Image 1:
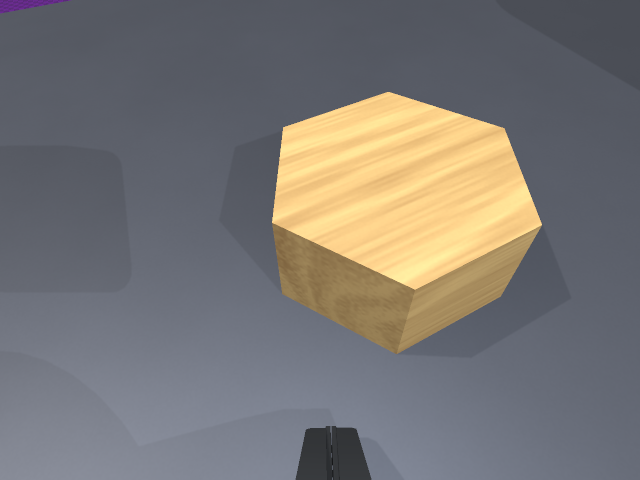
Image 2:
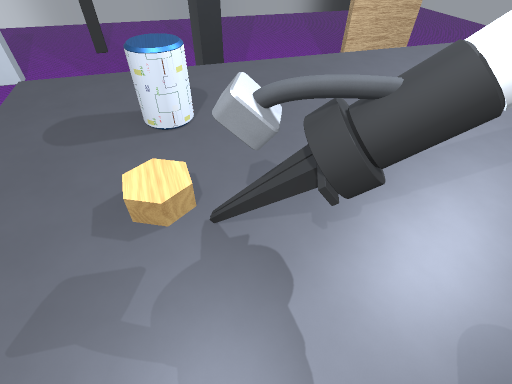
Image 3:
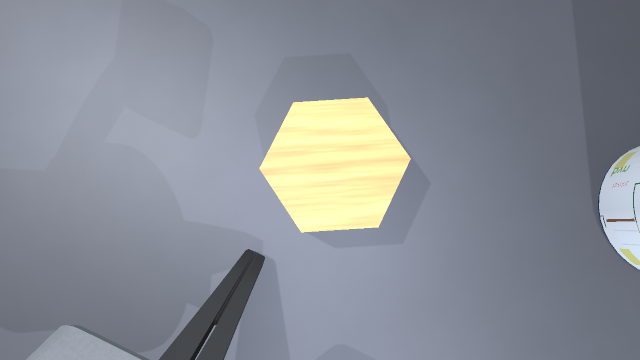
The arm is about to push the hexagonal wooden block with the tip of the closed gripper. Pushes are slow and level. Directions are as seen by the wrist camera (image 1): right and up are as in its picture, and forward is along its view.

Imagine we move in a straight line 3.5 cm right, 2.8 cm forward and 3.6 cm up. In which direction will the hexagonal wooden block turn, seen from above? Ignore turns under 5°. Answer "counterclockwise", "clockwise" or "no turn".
counterclockwise
